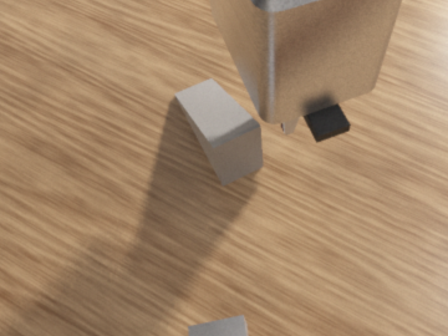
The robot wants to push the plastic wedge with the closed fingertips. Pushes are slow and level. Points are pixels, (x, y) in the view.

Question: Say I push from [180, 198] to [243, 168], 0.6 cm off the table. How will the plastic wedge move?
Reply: It slides, and turns counterclockwise by about 30° (seen from above).

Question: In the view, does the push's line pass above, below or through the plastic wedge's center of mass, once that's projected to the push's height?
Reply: Below it

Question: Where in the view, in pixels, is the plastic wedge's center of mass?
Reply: [221, 129]

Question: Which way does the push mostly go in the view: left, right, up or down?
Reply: right
